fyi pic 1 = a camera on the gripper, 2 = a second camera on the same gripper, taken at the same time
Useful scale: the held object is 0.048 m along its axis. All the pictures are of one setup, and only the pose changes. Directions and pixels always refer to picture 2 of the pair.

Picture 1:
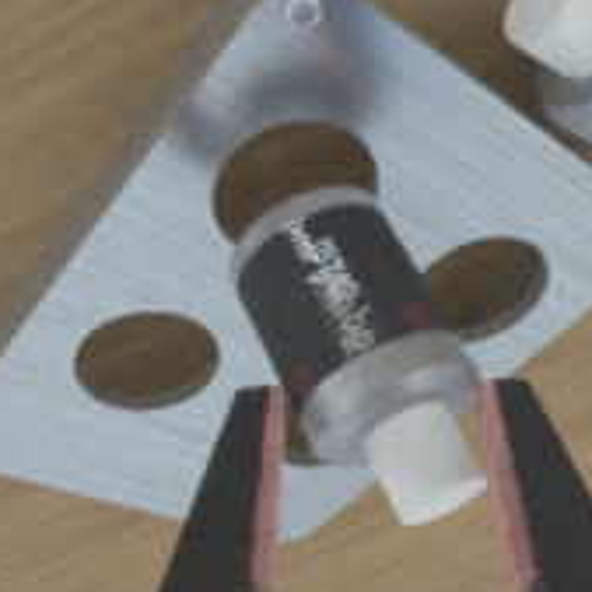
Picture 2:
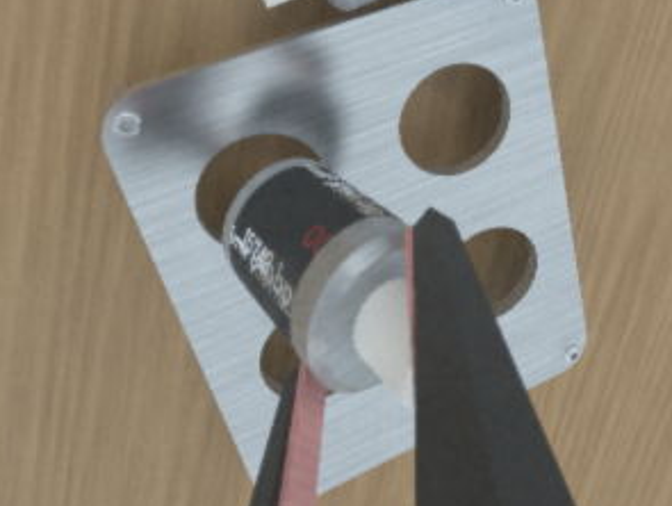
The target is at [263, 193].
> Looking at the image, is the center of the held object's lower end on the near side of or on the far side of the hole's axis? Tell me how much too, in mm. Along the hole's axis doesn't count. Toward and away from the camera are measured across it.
far side, 3.1 mm
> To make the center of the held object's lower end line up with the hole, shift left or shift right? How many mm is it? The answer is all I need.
left, 2.4 mm
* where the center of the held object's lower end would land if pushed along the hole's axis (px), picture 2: [277, 203]

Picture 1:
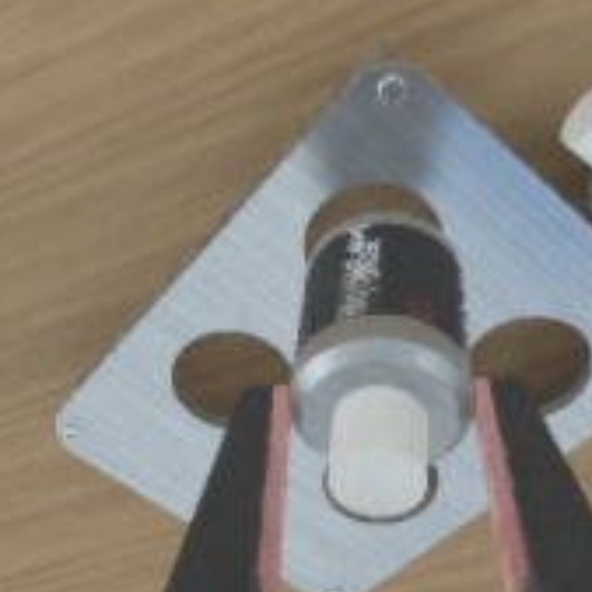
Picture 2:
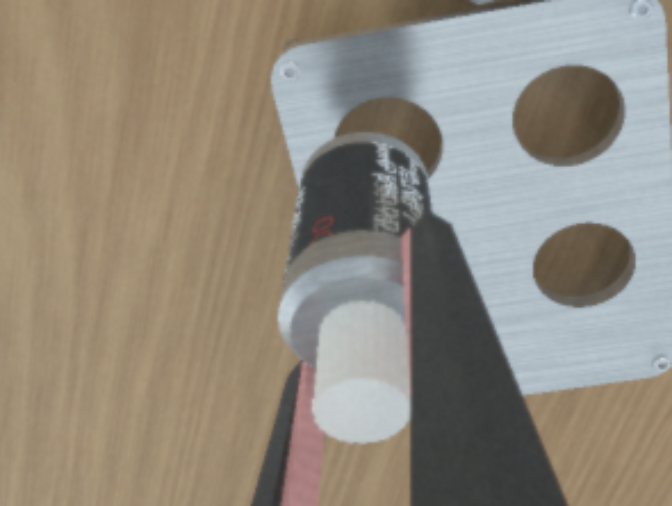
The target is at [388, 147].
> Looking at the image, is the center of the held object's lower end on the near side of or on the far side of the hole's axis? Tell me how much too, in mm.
near side, 5.0 mm
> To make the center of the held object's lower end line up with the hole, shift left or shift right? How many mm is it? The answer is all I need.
right, 5.1 mm
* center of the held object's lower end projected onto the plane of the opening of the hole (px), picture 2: [367, 128]

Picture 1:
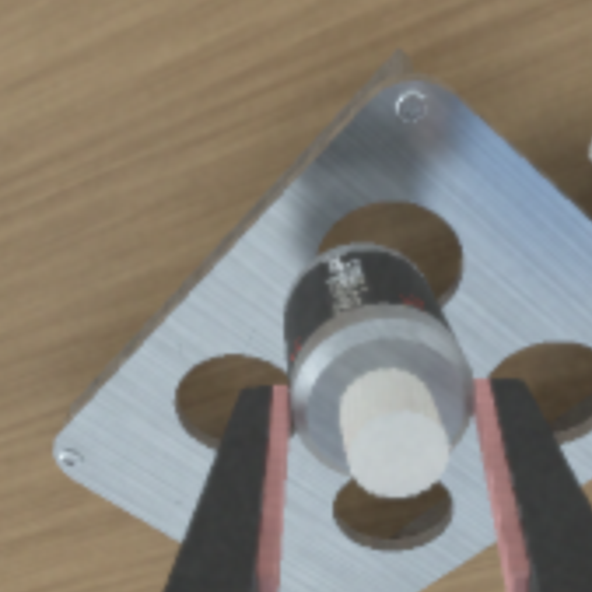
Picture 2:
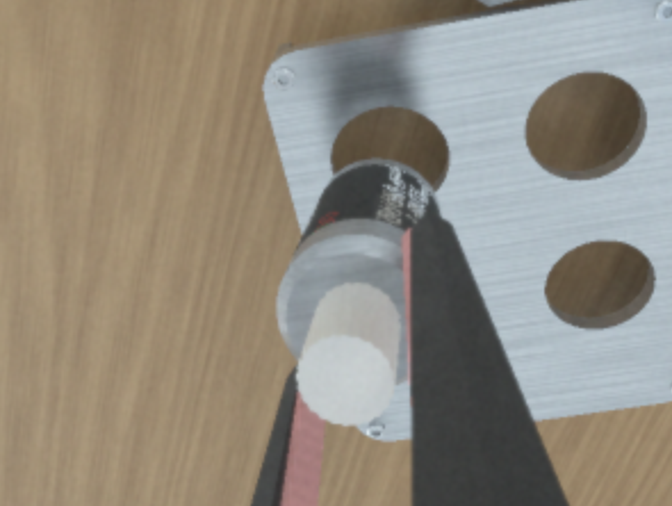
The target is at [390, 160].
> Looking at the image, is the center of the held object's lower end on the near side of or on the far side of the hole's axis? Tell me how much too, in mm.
far side, 5.7 mm
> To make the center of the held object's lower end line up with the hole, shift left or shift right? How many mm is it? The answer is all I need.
right, 2.4 mm
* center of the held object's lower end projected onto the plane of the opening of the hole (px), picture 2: [379, 182]

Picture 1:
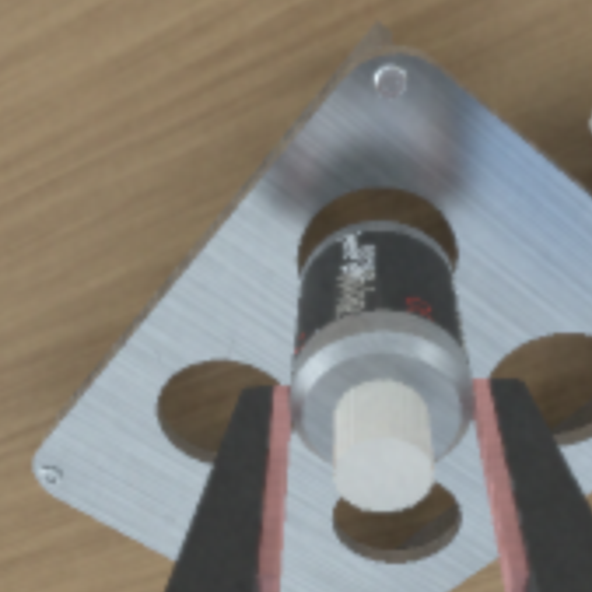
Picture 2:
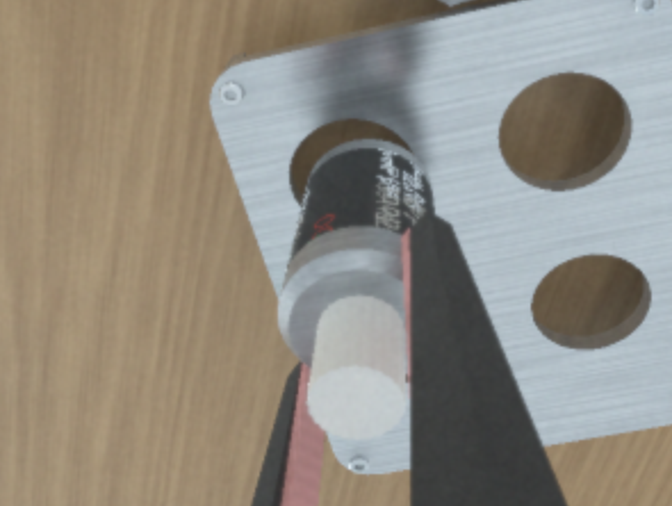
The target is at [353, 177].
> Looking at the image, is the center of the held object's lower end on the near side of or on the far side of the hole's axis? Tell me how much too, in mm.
far side, 2.3 mm
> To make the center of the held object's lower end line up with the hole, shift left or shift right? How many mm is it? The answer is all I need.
left, 3.5 mm
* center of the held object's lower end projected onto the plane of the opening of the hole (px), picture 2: [369, 187]

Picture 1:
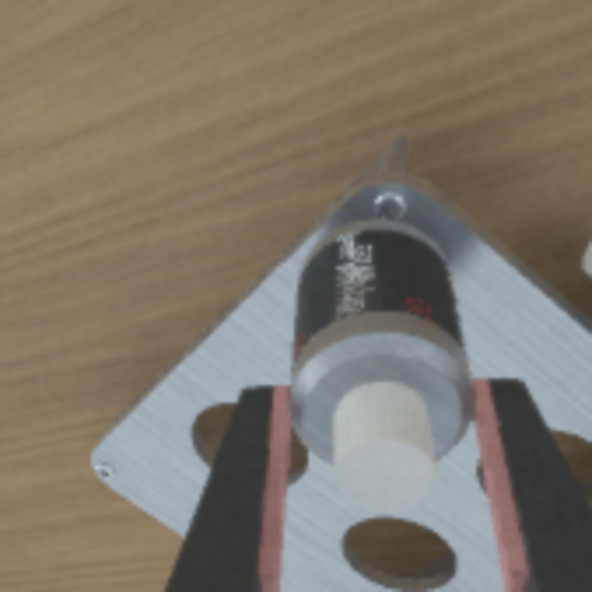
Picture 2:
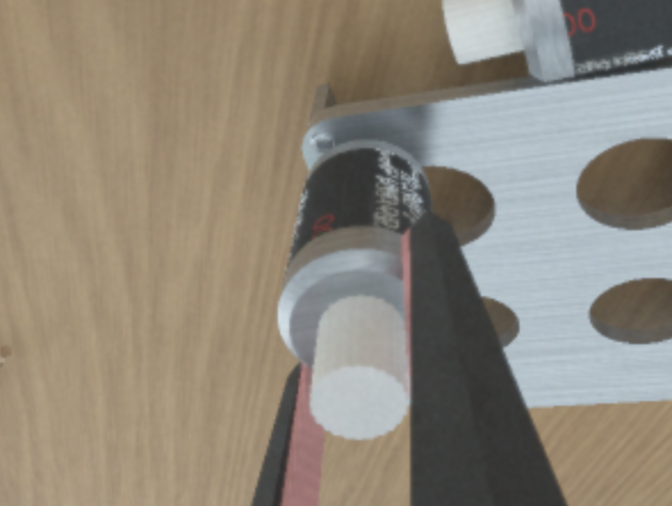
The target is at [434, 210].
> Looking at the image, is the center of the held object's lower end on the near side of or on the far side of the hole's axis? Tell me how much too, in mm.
near side, 9.8 mm
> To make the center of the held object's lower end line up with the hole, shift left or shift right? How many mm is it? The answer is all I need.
right, 14.6 mm
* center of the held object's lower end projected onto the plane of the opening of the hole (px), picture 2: [368, 174]

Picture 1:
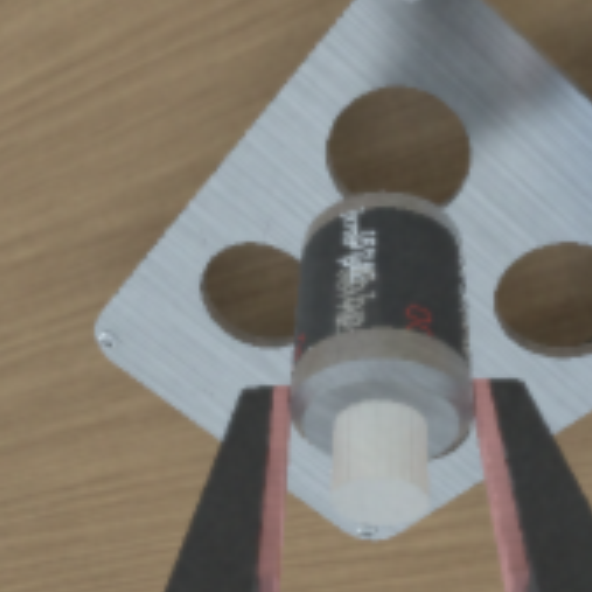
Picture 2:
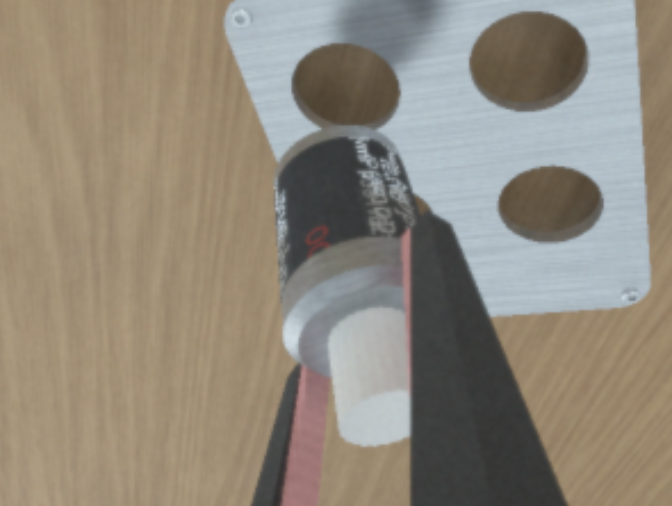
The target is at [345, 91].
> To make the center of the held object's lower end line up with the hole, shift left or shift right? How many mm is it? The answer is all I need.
left, 2.7 mm
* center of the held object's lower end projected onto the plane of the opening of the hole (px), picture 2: [356, 92]
